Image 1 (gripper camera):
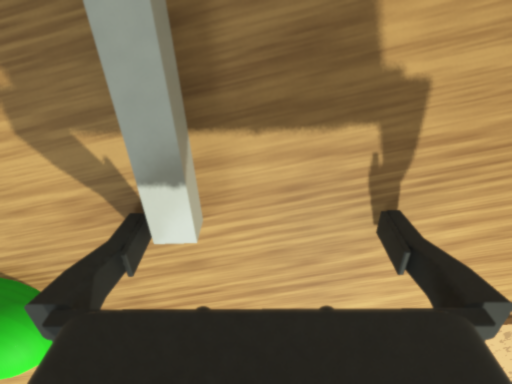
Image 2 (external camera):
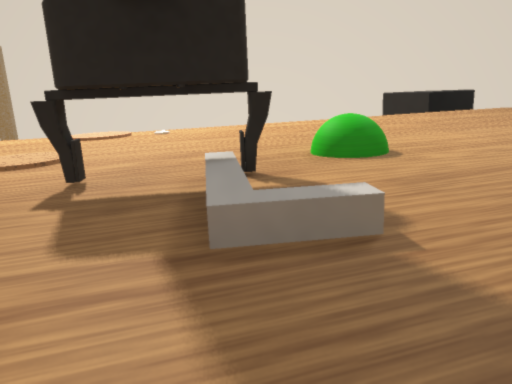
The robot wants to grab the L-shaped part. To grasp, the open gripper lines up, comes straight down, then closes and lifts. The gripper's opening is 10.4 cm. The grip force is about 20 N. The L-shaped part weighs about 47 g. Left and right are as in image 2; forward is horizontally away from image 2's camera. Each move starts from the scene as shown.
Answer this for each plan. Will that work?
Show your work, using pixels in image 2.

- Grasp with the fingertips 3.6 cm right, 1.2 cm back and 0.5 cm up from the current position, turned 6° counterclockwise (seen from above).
Open fingertips: [130, 176] and [294, 163]
Their height above the table: 0.7 cm
Way in: clear.
The fingers overlap it by 0.9 cm from their tips.
Width at the pads: 1.8 cm
Once gripped, the pads press on it head-on.
Weight: about 47 g
Center of mass: [243, 190], 6.5 cm horizontally from the middle of where it's gripped
The pads can hold that.
Answer: Yes.

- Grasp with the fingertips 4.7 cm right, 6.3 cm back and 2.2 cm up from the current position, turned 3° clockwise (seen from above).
Open fingertips: [119, 159] and [328, 149]
Their height above the table: 2.4 cm
Way in: clear.
Between the pads: nothing. They close 0.8 cm short of it.
Answer: No.

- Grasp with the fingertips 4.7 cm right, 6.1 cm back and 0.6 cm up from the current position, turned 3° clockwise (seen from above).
Open fingertips: [125, 189] and [327, 178]
Their height above the table: 0.8 cm
Way in: clear.
The fingers overlap it by 0.7 cm from their tips.
Width at the pads: 1.8 cm
Once gripped, the pads press on it head-on.
Weight: about 47 g
Center of mass: [243, 190], 1.8 cm horizontally from the middle of where it's gripped
The pads can hold that.
Answer: Yes.

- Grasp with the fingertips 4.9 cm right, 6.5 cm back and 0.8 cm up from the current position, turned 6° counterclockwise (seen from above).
Open fingertips: [122, 189] and [328, 172]
Their height above the table: 1.1 cm
Way in: clear.
The fingers overlap it by 0.5 cm from their tips.
Width at the pads: 1.8 cm
Once gripped, the pads press on it head-on.
Weight: about 47 g
Center of mass: [243, 190], 1.3 cm horizontally from the middle of where it's gripped
The pads can hold that.
Answer: Yes.

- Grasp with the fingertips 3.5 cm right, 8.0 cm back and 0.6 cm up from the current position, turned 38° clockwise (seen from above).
Open fingertips: [122, 184] and [299, 205]
Their height above the table: 0.9 cm
Way in: a finger hits the L-shaped part at [293, 193].
Answer: No.

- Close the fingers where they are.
Open fingertips: [83, 180] and [241, 170]
Their height above the table: 0.2 cm
Way in: clear.
The fingers overlap it by 1.3 cm from their tips.
They only catch its edge, so the first finger pushes it aside.
Answer: No.

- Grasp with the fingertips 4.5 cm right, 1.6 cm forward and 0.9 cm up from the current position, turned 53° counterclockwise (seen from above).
Open fingertips: [181, 168] and [267, 145]
Their height above the table: 1.2 cm
Way in: clear.
The fingers overlap it by 0.4 cm from their tips.
They only catch its edge, so the first finger pushes it aside.
Answer: No.

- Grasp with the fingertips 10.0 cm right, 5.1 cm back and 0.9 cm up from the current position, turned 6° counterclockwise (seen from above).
Open fingertips: [232, 177] and [416, 162]
Their height above the table: 1.1 cm
Way in: a finger hits the L-shaped part at [229, 168].
Answer: No.
